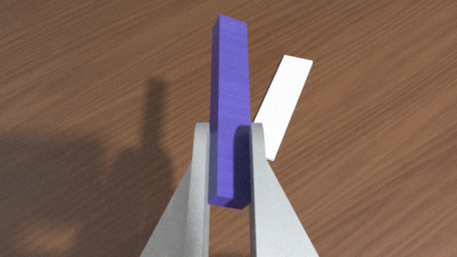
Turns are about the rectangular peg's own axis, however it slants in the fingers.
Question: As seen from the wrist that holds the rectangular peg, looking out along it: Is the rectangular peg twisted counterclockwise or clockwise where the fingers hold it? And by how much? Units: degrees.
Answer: Clockwise, 25°
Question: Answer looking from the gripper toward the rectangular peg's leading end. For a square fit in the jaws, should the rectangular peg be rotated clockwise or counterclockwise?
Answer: Counterclockwise
